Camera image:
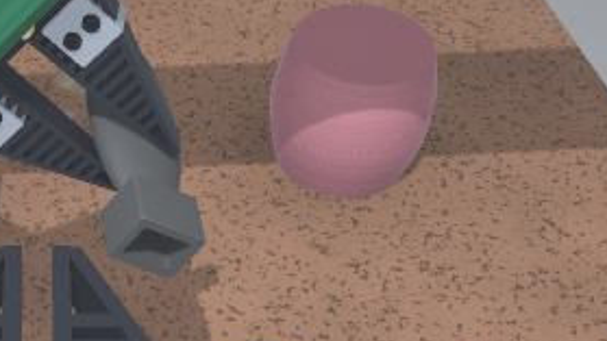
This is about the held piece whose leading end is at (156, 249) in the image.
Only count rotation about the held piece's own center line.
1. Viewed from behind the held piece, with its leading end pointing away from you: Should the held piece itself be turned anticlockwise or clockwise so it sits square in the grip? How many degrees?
9° anticlockwise
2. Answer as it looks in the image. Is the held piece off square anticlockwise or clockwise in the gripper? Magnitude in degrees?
9° anticlockwise
